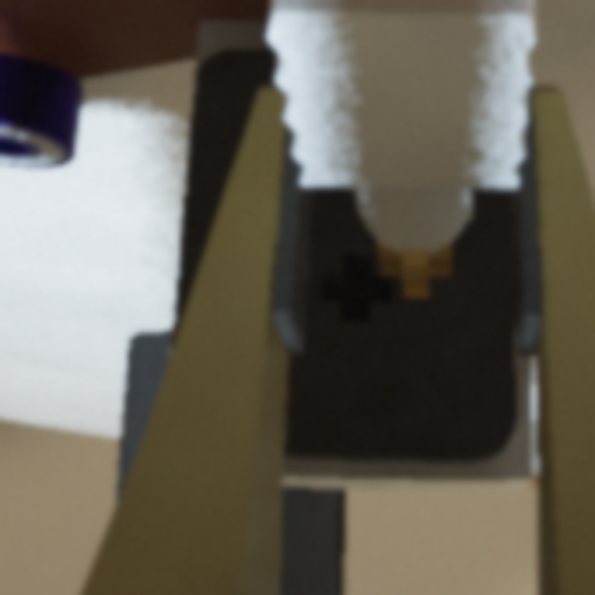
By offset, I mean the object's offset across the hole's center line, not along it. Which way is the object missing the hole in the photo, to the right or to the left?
It's missing it to the right.
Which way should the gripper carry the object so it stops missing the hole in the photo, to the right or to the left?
It should carry it to the left.
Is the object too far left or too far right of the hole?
right
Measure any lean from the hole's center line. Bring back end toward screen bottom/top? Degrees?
Toward screen bottom, 9.8°
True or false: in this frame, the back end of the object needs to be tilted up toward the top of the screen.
False
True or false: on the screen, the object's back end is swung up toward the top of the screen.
True
